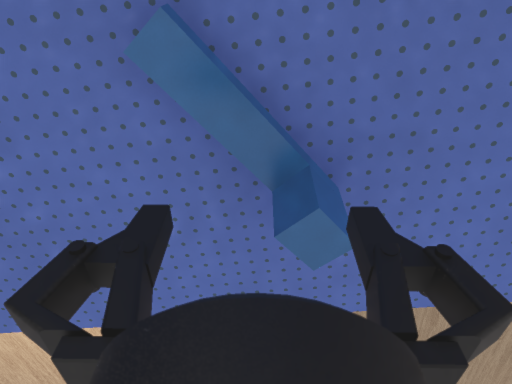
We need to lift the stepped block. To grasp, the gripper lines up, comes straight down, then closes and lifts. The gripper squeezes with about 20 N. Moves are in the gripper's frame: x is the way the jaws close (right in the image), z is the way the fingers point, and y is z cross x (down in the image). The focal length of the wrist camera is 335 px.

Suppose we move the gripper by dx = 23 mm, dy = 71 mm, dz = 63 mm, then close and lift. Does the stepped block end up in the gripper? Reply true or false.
false

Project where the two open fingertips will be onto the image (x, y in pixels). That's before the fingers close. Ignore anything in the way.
[247, 241] and [346, 242]

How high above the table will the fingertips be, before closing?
22 mm

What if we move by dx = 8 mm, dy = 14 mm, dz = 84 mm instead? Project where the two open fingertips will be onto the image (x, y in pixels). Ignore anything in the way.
[222, 143] and [328, 144]

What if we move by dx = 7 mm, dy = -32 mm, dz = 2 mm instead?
[182, 129] and [389, 130]

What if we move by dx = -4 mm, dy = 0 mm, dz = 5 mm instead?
[164, 208] and [334, 209]

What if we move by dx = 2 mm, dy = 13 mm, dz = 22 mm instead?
[192, 208] and [337, 209]
